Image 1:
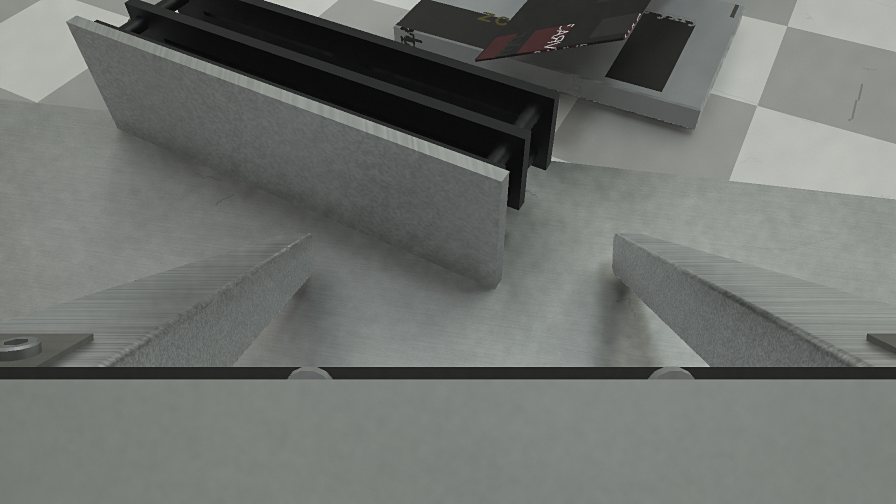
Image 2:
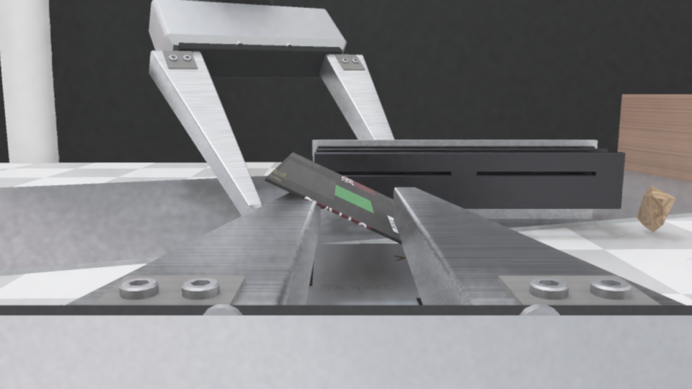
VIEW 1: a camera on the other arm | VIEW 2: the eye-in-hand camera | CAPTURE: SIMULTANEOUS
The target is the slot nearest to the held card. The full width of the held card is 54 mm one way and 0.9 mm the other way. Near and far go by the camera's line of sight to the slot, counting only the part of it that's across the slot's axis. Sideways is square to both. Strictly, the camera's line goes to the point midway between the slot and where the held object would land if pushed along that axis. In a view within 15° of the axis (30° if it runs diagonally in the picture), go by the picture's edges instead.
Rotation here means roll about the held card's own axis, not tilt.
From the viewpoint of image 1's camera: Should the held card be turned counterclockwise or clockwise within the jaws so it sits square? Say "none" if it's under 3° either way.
clockwise

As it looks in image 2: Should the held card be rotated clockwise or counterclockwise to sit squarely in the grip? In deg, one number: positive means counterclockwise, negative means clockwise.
25

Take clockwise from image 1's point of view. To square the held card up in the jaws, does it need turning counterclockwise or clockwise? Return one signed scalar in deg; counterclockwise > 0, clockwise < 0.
-25
